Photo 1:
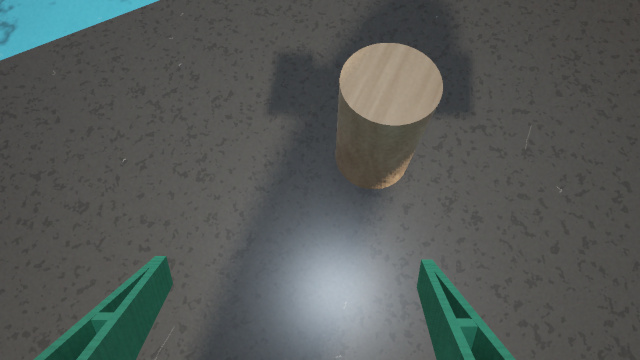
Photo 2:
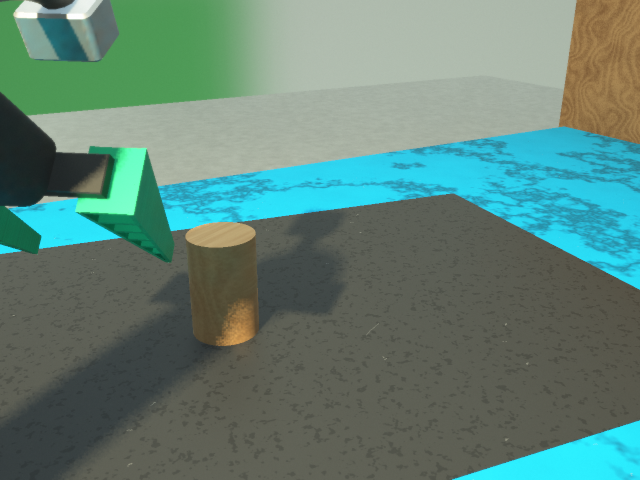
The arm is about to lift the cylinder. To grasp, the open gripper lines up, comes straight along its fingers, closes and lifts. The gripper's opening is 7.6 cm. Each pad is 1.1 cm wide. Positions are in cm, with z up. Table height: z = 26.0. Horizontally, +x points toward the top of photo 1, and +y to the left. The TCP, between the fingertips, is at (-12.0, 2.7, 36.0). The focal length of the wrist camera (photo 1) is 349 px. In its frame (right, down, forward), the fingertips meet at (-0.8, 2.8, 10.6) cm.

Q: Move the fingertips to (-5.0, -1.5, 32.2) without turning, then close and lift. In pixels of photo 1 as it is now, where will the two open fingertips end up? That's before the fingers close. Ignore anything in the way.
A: (314, 135) and (471, 136)

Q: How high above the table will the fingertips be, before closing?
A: 6.2 cm

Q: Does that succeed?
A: No
